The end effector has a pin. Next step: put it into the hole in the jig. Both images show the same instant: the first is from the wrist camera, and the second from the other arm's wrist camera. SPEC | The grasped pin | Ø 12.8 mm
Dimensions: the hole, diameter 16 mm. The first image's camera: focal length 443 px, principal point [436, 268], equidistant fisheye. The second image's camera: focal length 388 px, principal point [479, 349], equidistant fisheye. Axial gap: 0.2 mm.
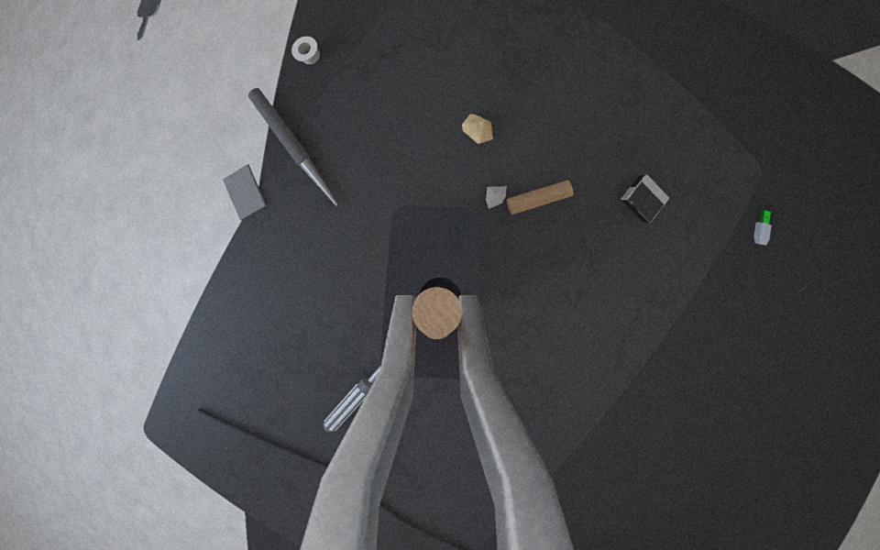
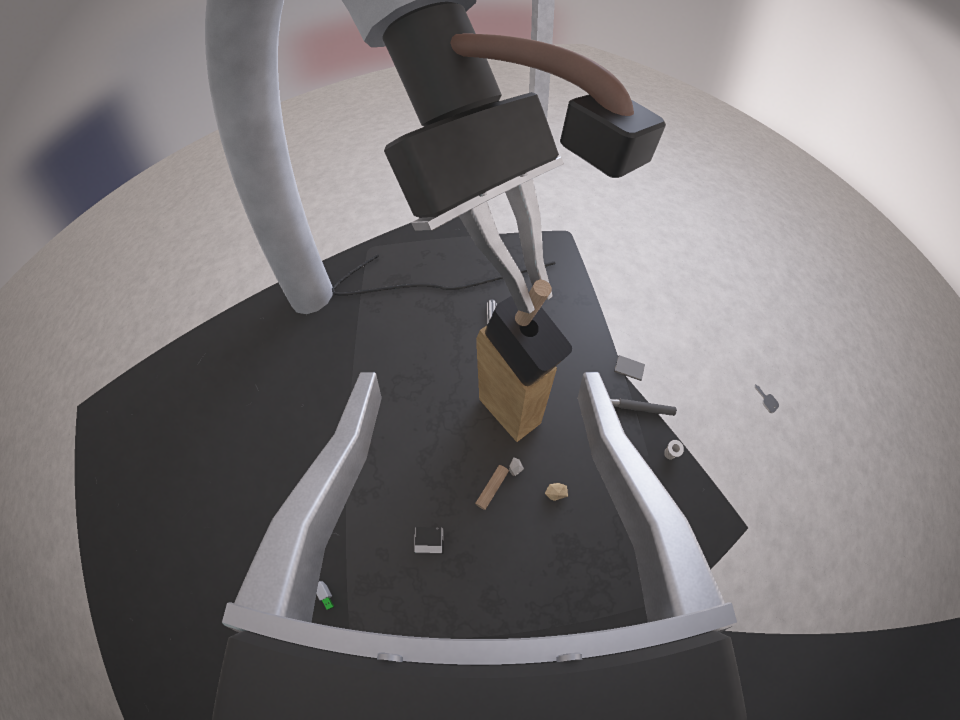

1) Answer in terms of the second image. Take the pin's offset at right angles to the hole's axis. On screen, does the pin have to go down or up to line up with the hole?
Down
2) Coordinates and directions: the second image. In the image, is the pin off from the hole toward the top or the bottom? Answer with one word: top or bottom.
top
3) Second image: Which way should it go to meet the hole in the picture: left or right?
Right
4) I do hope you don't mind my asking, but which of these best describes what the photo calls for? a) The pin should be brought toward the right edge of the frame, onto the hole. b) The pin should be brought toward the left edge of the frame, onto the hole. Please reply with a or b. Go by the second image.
a
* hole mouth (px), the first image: [439, 298]
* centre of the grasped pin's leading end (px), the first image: [436, 322]
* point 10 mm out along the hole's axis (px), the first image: [440, 295]
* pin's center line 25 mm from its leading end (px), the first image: [436, 318]
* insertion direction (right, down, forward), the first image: [0.00, 0.17, 0.99]
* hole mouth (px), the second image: [529, 327]
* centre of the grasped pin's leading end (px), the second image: [522, 318]
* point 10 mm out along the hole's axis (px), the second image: [532, 322]
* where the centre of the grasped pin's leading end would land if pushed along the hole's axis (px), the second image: [522, 318]
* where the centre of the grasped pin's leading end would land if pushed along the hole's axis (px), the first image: [436, 322]
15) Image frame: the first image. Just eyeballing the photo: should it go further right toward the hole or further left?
It should go further right.
